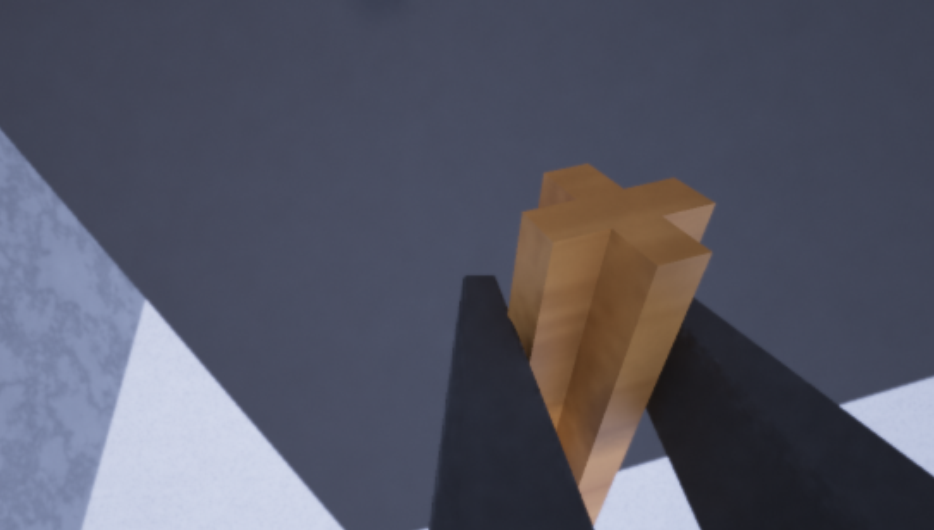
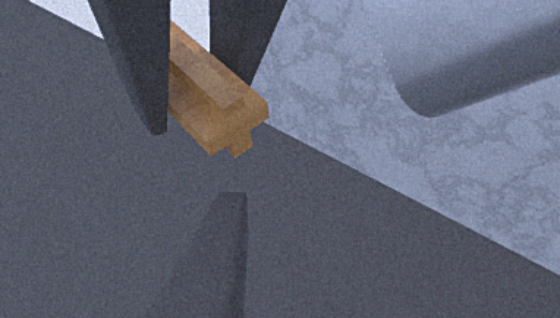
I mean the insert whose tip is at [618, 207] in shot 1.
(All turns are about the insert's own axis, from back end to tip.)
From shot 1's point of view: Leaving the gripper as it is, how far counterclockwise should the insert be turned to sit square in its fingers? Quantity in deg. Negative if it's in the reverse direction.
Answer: -16

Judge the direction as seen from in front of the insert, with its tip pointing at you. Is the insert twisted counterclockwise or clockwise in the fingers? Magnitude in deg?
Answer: 16° counterclockwise
